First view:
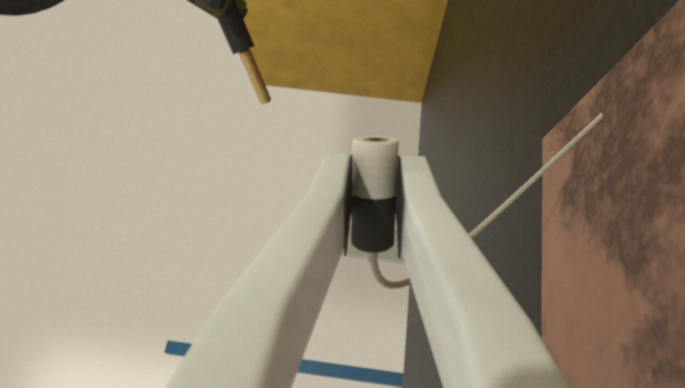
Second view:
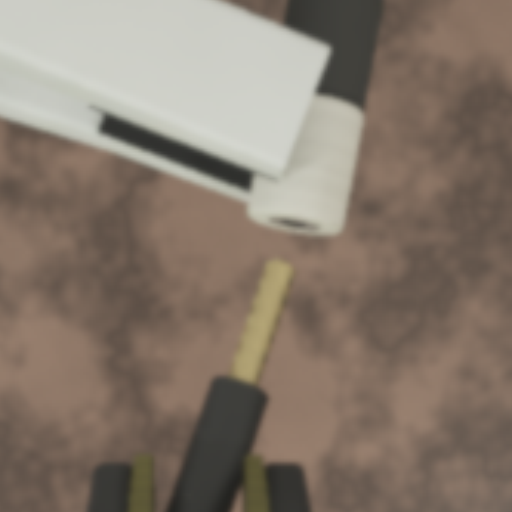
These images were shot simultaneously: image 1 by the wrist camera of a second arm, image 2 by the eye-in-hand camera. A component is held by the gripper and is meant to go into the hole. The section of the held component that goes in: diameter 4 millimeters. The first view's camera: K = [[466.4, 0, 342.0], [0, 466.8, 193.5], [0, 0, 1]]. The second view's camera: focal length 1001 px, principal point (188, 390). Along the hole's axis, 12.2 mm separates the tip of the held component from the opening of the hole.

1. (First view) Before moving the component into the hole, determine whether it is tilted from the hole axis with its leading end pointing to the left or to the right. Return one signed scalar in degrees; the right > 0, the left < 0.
+21
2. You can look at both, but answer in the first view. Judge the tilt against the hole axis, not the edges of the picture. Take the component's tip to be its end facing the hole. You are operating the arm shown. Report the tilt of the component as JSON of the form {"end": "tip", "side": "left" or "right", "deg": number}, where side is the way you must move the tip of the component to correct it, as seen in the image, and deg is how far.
{"end": "tip", "side": "left", "deg": 21}
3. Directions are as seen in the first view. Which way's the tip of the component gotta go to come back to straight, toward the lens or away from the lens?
Toward
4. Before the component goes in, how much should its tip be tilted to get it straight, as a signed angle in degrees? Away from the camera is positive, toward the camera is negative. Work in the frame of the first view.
-7°
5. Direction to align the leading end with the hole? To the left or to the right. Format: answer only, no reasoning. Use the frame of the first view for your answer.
right
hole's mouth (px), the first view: (375, 139)
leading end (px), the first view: (266, 102)
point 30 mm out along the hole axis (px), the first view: (378, 48)
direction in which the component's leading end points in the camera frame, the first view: [0.34, 0.86, 0.38]
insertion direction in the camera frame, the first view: [-0.01, 0.96, 0.28]
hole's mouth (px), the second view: (294, 223)
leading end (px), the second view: (282, 265)
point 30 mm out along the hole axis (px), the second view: (260, 402)
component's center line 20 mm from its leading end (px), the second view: (235, 404)
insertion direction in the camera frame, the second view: [0.19, -0.98, 0.00]
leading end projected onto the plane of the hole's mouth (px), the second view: (299, 171)
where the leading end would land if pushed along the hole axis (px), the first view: (267, 138)
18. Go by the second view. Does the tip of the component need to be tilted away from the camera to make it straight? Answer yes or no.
no
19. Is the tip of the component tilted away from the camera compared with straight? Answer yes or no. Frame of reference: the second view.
yes
